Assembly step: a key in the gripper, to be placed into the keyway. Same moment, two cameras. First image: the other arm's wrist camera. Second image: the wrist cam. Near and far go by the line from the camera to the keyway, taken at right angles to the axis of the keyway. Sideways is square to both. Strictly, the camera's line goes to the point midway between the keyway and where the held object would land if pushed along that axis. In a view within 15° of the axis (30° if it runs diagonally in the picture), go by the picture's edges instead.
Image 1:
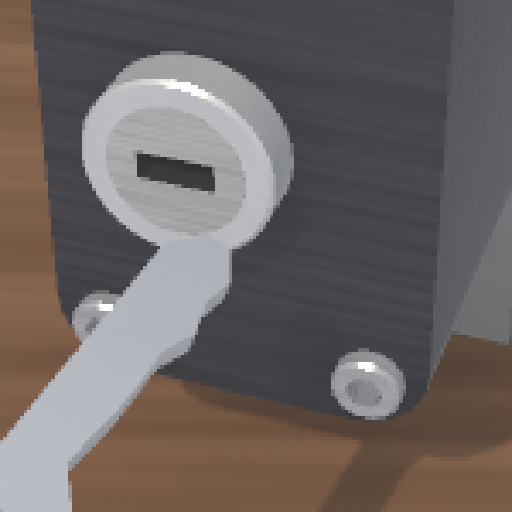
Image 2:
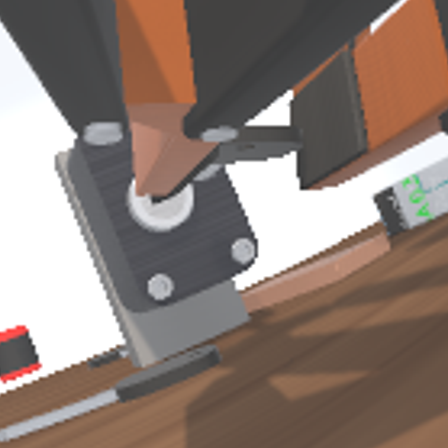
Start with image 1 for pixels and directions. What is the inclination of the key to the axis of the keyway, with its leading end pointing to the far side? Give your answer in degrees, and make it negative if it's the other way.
-6.3
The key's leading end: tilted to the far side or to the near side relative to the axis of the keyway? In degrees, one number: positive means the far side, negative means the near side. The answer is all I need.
-6.3
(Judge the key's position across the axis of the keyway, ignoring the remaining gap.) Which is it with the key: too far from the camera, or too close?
Too close to the camera, 4.0 mm.
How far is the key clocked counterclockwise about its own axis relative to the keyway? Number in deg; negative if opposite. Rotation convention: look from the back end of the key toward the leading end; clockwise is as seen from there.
-19.6
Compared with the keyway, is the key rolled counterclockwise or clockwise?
Clockwise
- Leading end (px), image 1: (216, 250)
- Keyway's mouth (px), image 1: (175, 172)
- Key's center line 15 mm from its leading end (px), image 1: (118, 375)
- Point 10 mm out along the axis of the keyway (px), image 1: (125, 239)
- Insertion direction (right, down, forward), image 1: [0.28, -0.52, 0.80]
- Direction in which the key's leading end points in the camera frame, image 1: [0.39, -0.56, 0.74]
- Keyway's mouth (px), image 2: (162, 196)
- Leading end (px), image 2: (195, 176)
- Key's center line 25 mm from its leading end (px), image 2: (216, 160)
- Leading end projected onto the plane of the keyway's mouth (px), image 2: (186, 184)
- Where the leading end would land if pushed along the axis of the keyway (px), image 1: (258, 185)
